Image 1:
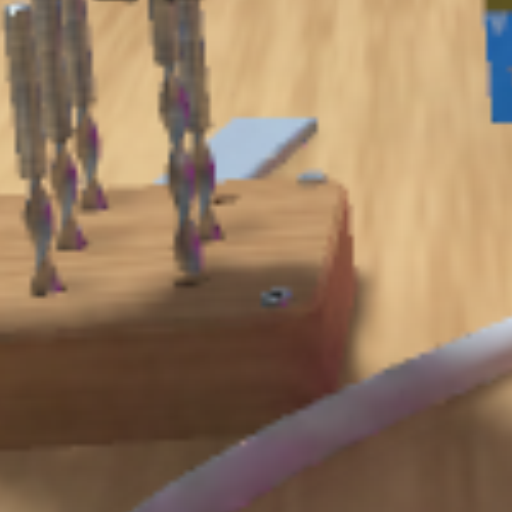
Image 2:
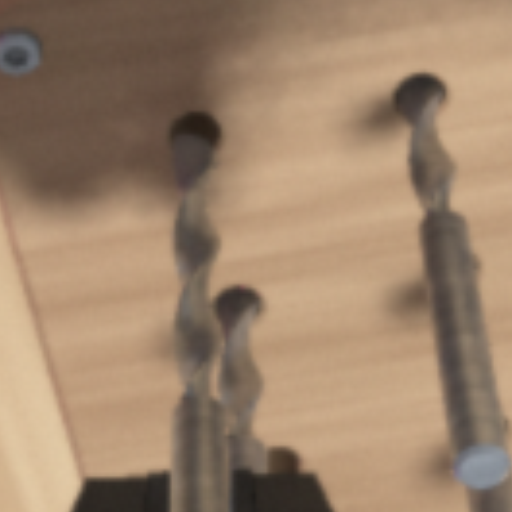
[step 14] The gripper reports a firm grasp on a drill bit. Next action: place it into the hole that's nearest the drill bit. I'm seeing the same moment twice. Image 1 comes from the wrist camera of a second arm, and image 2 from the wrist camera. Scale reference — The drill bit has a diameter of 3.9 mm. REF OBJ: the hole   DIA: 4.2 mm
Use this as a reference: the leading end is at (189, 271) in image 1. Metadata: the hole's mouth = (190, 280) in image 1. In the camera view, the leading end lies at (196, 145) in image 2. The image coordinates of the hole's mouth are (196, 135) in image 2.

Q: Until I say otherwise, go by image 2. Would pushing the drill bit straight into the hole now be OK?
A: Yes. It's lined up and straight, so guide it straight in.
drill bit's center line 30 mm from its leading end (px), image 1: (167, 46)
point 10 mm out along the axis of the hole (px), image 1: (183, 206)
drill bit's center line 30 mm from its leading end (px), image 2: (199, 436)
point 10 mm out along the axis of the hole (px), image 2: (196, 219)
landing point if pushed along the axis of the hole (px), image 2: (196, 135)
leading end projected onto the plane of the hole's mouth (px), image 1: (190, 280)
